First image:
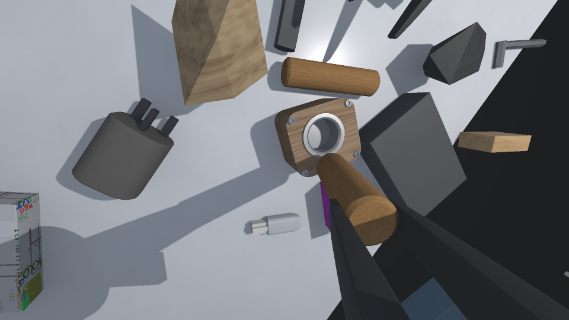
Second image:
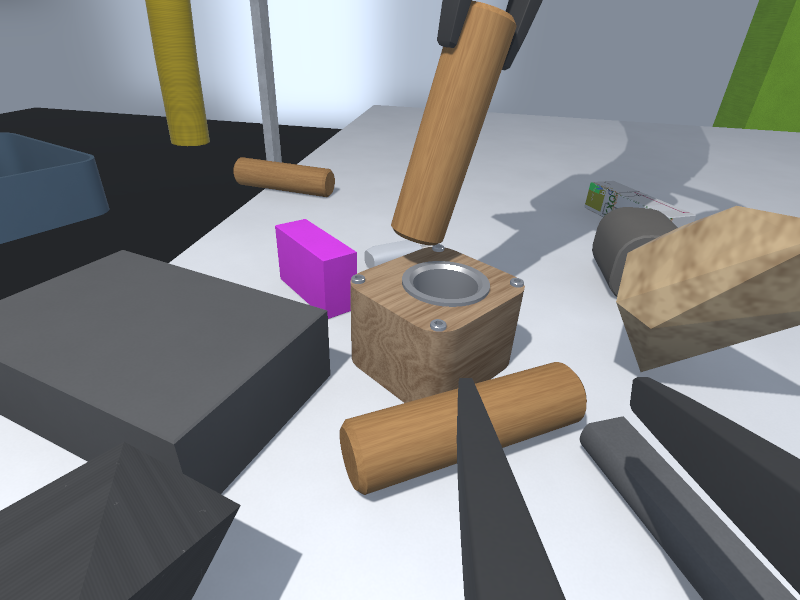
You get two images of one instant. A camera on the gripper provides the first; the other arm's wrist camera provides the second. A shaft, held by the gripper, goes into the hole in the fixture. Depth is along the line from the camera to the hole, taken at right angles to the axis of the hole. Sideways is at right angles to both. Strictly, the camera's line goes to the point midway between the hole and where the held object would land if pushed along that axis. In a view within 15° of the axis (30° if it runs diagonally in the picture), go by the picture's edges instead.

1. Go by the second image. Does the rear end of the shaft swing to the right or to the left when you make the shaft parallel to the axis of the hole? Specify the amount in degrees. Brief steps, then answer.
Tip at x=415, y=236
50 mm back along its center line: x=453, y=118
If it were straight, that would be at x=423, y=114
The difference has a component of 29.9 px to the right
At about 2.59 px/mm, that's 29.9 / 2.59 = 11.5 mm
Its rear end leans asin(11.5 / 50) = 13° that way, so its tip points to the left
Answer: 13° left
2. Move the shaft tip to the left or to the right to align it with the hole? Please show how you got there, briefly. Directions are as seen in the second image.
Tip at x=415, y=236, hole at x=445, y=280
Gap along the axis ≈ 10.6 mm
Pushed straight in, it lands at x=414, y=258
Its miss has a component of 33.0 px to the left
Scale that way ≈ 2.34 px/mm
Offset = 33.0 / 2.34 = 14.1 mm
Answer: Right
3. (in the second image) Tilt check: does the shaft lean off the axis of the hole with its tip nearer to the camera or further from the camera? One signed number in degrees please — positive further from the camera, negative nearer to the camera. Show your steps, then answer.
If it were straight, the shaft would be seen about 67° from end-on
It's seen about 76° from end-on
Its rear end leans 76 - 67 = 9° further from the camera, so its tip points nearer to the camera
Answer: -9
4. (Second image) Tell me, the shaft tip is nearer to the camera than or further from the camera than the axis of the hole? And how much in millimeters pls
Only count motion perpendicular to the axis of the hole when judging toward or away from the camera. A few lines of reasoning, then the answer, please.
The second image: tip at x=415, y=236, hole at x=445, y=280
The first image: tip at x=331, y=166, hole at x=324, y=136
Let g be the gap along the axis, d the offset away from the second image's camera, and s the offset to the right in the second image
s ≈ -14.1 mm
In the second image it looks 17.6 mm out along the axis: 0.88 g + 0.47 d + 0.02 s = 17.6
In the first image it looks 21.4 mm across the axis (down is positive): 0.96 d - 0.27 s = 21.4
Solving: g = 10.5 mm, d = 18.3 mm
Answer: 18.3 mm further
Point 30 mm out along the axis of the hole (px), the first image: x=343, y=141
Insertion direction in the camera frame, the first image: [-0.27, -0.23, 0.93]
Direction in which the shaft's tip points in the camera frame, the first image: [0.00, -0.24, 0.97]
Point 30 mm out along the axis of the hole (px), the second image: x=453, y=210
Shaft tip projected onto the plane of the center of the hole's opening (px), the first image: x=325, y=163
